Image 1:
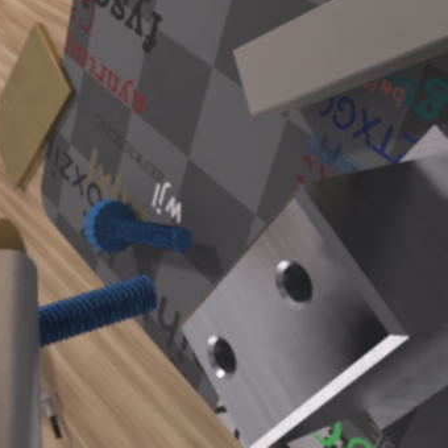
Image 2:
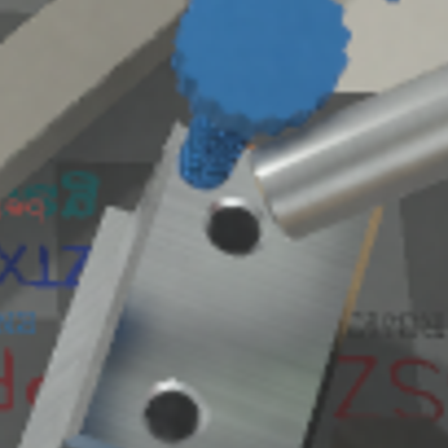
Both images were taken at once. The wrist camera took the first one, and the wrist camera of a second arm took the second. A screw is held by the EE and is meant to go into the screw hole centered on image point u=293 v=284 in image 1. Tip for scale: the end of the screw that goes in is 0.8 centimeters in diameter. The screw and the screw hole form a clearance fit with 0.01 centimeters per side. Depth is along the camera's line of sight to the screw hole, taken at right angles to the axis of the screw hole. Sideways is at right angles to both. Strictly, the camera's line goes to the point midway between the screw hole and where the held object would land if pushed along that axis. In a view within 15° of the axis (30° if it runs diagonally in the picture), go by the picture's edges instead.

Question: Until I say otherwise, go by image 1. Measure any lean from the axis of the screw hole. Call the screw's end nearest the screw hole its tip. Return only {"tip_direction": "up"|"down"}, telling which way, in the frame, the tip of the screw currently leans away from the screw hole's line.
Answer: {"tip_direction": "up"}

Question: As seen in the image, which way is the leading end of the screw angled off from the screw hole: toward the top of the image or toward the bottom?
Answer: top

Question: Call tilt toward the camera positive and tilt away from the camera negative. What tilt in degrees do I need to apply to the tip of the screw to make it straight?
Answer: -11°

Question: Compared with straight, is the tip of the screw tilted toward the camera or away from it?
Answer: The tip is tilted 11° toward the camera.

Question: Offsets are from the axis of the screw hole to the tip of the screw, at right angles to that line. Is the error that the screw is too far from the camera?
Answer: Yes

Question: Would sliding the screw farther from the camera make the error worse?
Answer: Yes

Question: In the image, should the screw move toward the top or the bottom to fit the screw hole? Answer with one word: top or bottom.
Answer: bottom
